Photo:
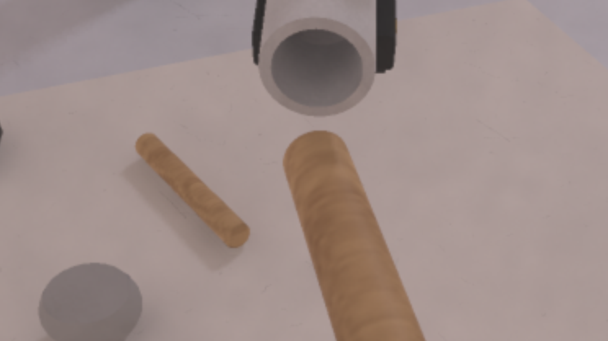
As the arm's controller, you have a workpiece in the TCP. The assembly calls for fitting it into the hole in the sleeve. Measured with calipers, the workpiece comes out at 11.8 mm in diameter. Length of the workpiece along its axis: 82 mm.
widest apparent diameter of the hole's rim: 92 px
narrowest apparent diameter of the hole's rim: 78 px
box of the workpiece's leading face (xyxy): [288, 132, 340, 178]
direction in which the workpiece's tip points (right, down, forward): [-0.21, -0.75, 0.63]
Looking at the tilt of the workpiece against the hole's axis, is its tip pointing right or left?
left
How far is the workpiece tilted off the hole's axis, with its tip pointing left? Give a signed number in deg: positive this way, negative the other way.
14
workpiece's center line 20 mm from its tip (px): (339, 227)
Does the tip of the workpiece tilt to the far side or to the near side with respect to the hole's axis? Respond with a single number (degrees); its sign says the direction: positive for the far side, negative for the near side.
10
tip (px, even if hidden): (314, 156)
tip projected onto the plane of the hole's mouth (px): (314, 149)
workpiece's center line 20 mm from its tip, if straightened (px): (308, 243)
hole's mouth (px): (316, 70)
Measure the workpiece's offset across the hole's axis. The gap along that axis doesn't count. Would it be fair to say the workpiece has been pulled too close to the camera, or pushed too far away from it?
pushed
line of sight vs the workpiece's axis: 36°
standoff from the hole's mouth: 1.5 mm
